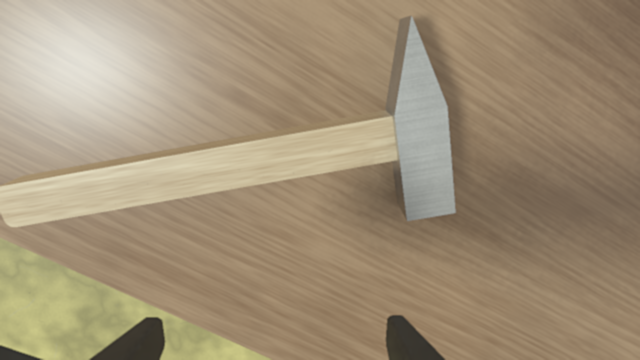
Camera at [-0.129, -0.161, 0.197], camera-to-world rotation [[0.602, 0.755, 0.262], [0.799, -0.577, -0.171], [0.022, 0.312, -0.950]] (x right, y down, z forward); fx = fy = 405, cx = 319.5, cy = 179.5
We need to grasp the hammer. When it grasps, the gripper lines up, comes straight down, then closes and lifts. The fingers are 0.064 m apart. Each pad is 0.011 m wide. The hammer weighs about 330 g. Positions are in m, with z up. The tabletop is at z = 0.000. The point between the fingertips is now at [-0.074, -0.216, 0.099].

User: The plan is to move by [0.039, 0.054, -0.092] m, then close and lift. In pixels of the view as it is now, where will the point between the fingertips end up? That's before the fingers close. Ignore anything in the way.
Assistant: [422, 204]

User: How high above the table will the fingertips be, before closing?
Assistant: 0.007 m

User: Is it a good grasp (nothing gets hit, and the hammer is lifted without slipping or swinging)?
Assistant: Yes.
